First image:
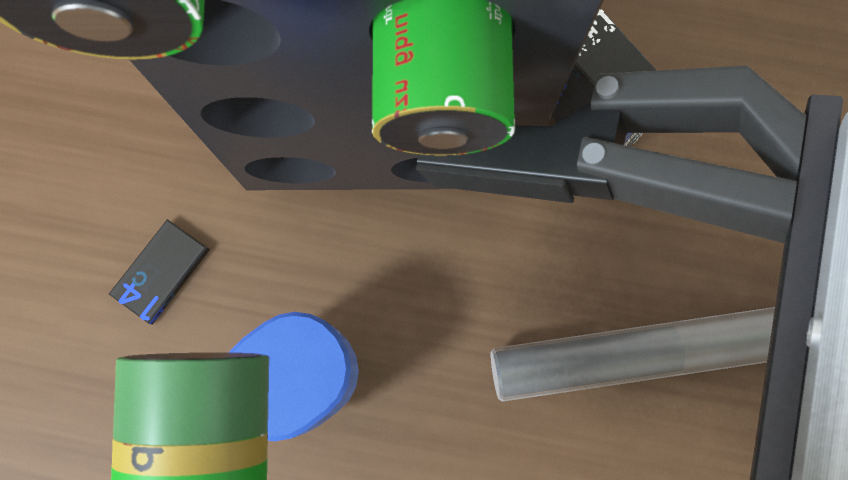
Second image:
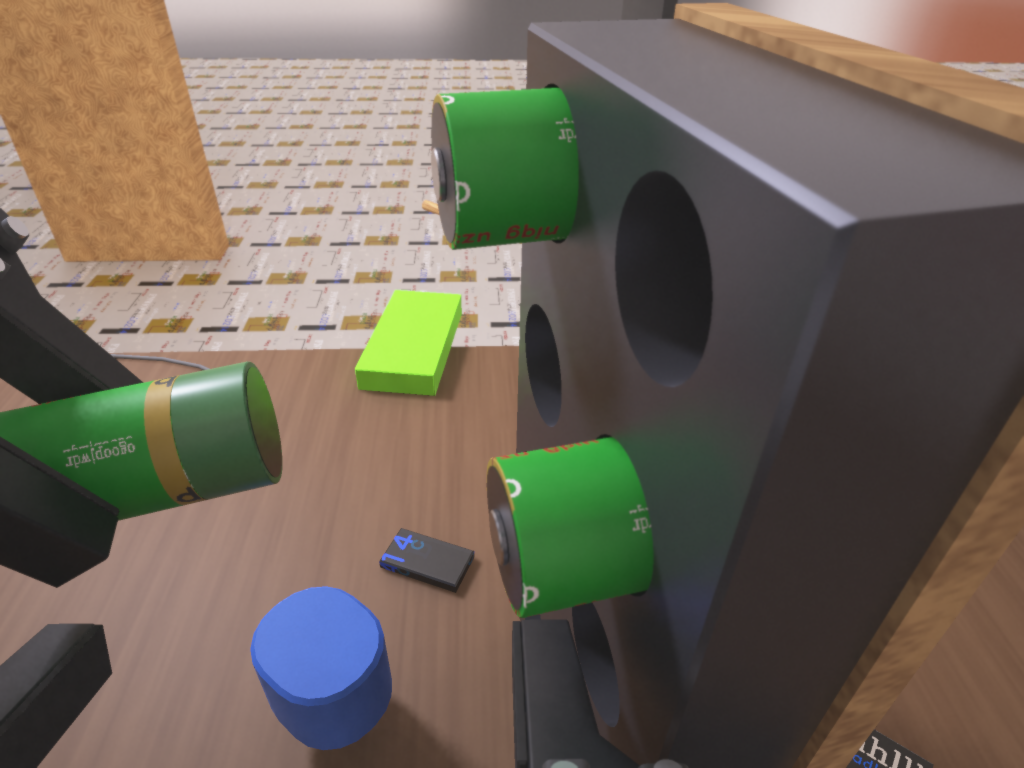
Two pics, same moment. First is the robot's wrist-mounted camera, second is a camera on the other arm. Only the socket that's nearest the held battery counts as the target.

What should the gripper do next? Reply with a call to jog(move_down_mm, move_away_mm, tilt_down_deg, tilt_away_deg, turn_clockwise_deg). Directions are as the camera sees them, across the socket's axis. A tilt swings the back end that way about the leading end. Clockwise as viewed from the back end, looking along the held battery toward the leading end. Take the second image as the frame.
jog(-3.4, -2.8, -4, -3, 0)
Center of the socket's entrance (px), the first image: x=206, y=34
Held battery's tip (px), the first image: x=194, y=355
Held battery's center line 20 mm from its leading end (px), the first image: x=191, y=470
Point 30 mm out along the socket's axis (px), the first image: x=197, y=187
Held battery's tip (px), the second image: x=265, y=422
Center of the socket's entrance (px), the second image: x=541, y=365
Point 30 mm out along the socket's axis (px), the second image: x=406, y=384
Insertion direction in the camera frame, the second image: [0.97, -0.14, 0.21]
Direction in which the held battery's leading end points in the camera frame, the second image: [0.96, -0.22, 0.15]
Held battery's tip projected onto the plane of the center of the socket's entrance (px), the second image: x=540, y=381
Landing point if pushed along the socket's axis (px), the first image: x=212, y=44

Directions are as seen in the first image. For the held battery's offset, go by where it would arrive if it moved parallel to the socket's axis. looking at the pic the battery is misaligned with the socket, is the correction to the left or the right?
to the left

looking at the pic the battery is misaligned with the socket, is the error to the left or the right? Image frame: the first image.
to the right
